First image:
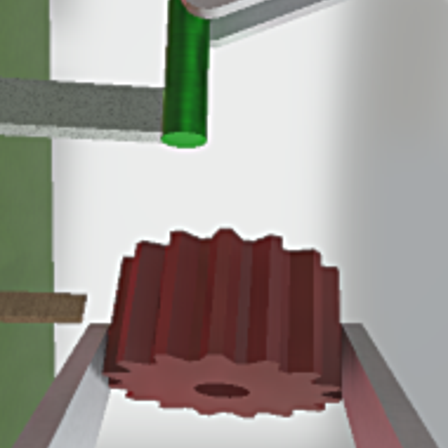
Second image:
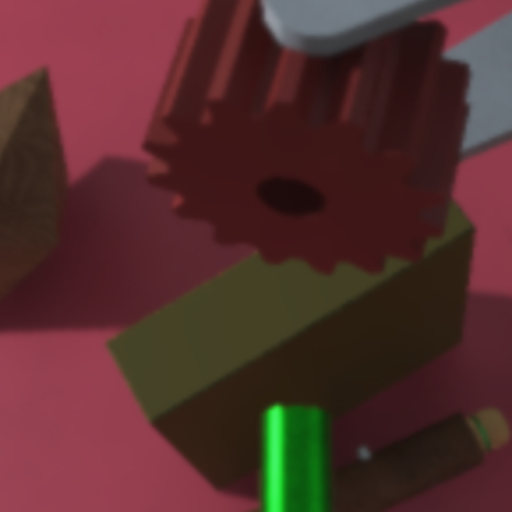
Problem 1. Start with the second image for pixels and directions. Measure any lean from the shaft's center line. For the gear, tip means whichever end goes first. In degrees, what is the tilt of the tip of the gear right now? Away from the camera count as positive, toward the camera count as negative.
-4°
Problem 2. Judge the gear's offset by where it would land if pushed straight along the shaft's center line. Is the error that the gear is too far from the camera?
No
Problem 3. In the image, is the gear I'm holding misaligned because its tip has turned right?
No
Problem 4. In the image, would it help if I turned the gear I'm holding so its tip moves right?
Yes
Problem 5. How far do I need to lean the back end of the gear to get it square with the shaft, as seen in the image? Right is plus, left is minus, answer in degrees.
-14°
